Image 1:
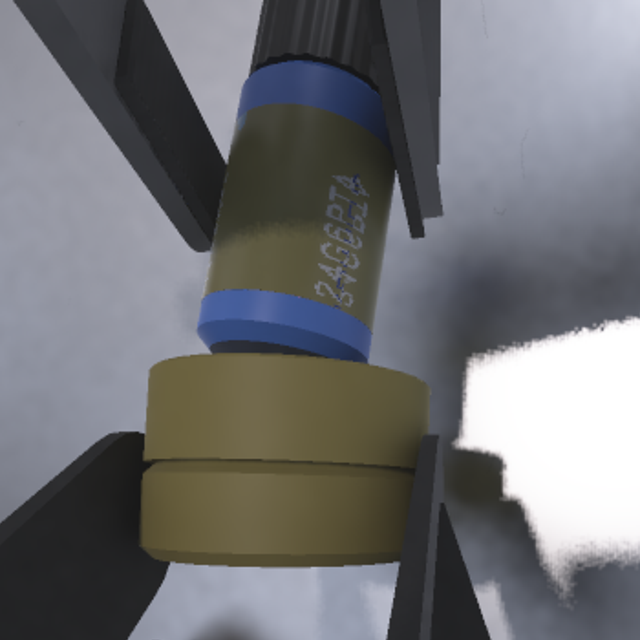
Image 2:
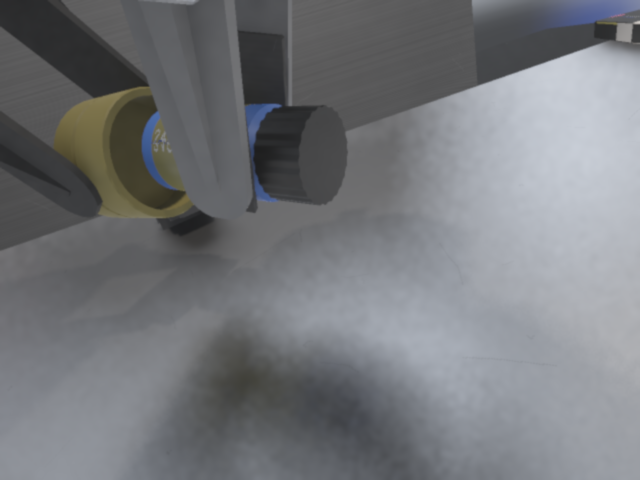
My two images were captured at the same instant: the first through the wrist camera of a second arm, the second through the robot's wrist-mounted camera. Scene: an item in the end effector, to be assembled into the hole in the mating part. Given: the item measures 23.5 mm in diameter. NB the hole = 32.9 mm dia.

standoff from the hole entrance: 3 mm
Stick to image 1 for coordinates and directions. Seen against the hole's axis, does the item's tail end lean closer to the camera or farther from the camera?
farther
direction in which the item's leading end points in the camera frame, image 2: [-0.86, -0.15, 0.50]
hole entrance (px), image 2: [162, 154]
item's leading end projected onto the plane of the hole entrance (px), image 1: [281, 381]
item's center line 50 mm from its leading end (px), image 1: [334, 47]
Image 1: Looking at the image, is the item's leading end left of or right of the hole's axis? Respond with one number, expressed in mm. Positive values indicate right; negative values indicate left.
-2
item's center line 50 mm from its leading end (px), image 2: [319, 156]
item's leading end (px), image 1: [282, 363]
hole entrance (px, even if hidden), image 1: [297, 382]
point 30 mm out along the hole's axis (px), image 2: [241, 144]
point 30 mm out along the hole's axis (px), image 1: [306, 175]
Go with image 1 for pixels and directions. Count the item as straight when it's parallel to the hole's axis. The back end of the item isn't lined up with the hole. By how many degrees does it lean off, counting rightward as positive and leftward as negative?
+6°
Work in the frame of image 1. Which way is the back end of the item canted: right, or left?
It's canted right.
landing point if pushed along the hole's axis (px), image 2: [167, 149]
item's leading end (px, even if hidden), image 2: [173, 149]
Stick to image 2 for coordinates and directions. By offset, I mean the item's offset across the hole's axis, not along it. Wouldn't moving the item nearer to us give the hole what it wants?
Yes
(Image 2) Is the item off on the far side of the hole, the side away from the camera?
Yes
